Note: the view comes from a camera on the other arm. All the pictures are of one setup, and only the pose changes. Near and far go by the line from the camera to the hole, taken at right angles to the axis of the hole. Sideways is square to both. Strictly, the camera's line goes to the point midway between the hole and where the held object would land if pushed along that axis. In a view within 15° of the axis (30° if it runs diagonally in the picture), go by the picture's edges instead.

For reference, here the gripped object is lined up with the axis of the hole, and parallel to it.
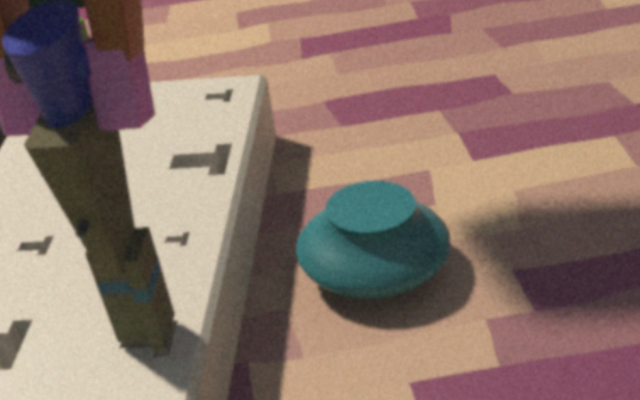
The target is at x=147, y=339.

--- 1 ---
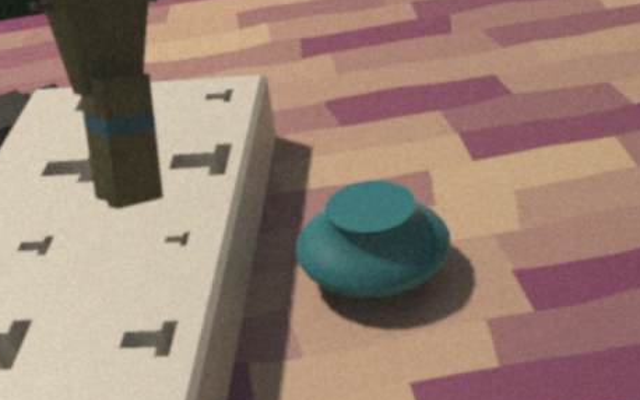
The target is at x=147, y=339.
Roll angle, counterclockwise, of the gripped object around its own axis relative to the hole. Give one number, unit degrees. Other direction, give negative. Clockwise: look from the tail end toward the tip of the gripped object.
-36
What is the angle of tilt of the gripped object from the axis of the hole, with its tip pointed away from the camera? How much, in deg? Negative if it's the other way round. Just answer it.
-18
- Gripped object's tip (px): x=123, y=200
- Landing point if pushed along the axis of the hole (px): x=158, y=312
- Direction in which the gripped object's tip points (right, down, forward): [0.02, 0.89, 0.45]

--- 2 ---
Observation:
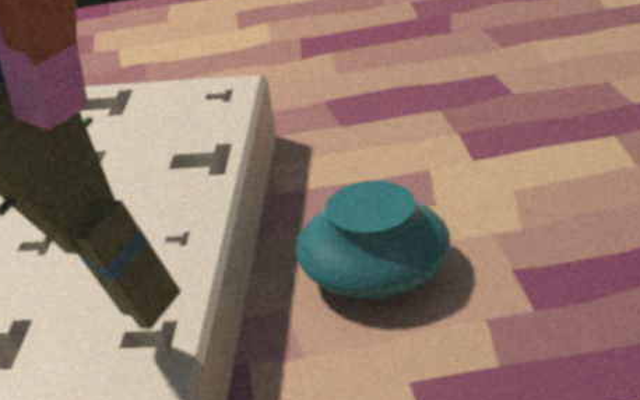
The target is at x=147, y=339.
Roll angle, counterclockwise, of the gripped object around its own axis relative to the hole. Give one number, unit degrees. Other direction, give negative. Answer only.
-28
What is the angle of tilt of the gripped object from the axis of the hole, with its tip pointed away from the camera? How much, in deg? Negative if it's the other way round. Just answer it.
-7
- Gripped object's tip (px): x=148, y=309
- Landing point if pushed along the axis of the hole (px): x=159, y=344
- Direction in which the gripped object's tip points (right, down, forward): [0.36, 0.65, 0.67]

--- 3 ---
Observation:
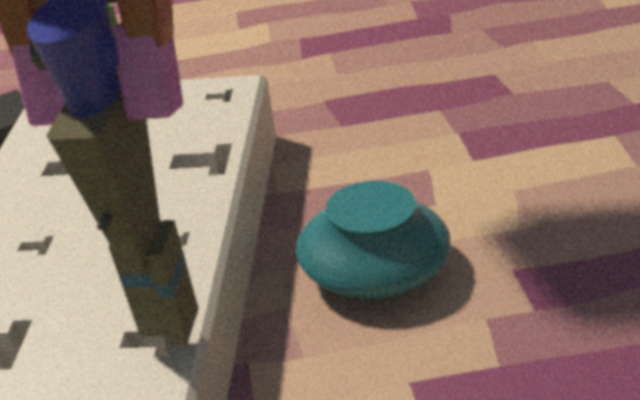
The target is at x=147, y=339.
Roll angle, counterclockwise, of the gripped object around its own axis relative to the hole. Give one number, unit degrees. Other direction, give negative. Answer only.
-3
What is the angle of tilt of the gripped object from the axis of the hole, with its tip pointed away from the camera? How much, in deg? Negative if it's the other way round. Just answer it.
+1
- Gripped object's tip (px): x=168, y=328
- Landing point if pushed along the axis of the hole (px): x=173, y=343
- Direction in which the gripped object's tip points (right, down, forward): [0.09, 0.67, 0.74]

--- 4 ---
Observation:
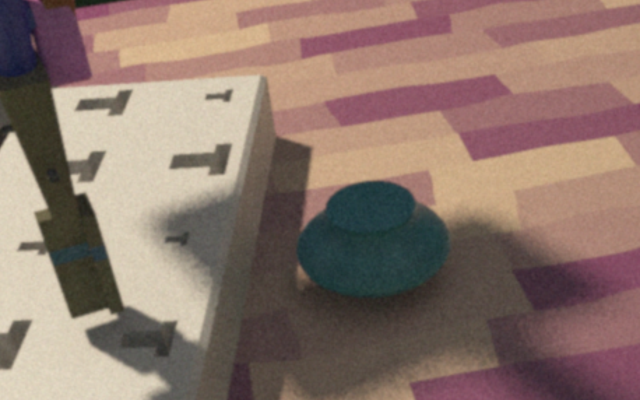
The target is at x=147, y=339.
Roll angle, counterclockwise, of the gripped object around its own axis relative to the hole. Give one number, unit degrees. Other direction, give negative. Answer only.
+26
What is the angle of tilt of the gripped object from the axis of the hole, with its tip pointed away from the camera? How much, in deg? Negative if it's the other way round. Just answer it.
-6
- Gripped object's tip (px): x=95, y=306
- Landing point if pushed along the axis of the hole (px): x=101, y=321
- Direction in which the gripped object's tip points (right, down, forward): [0.09, 0.76, 0.64]
